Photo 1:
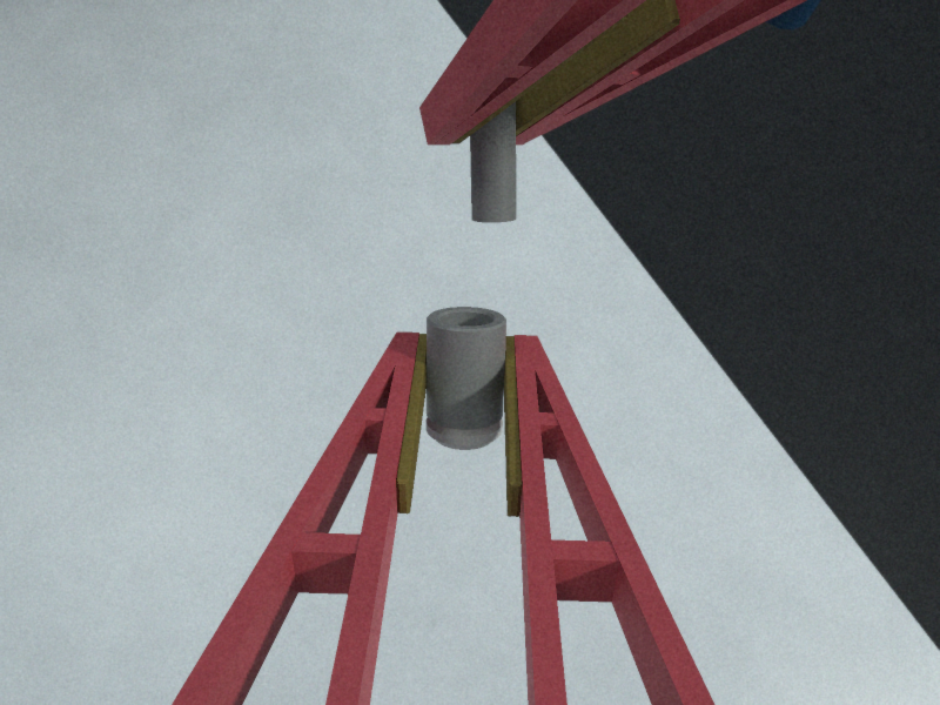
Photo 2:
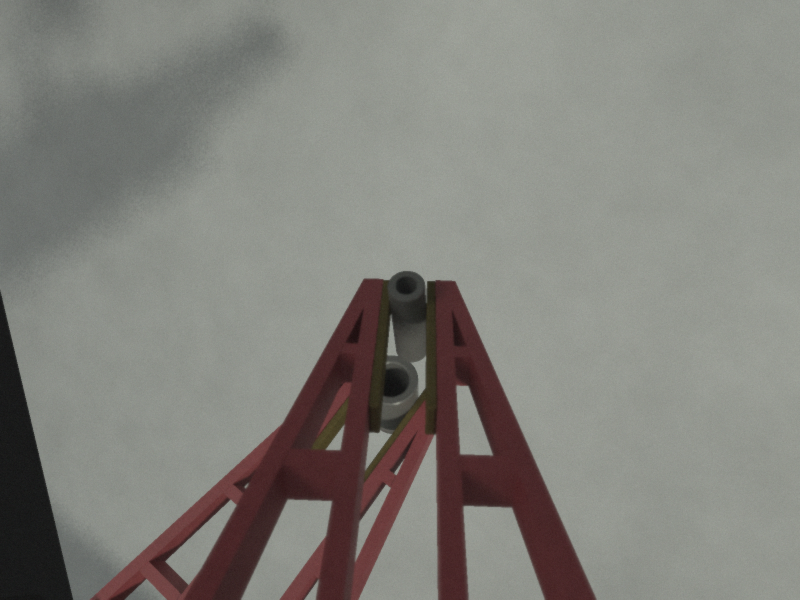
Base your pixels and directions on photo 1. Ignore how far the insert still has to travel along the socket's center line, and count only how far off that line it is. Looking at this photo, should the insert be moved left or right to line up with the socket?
It should be moved left.

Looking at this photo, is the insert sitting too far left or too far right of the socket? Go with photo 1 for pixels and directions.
It's sitting too far right.

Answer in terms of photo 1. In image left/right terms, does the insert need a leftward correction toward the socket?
Yes

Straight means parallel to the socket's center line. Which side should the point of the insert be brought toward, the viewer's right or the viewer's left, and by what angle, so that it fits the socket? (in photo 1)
The viewer's left, 3°

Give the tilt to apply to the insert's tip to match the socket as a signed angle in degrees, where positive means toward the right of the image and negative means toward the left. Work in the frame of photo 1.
-3°

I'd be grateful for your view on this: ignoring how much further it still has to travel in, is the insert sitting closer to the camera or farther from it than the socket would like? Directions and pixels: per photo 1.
farther

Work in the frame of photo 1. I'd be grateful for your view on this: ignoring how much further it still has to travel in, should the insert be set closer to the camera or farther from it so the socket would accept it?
closer
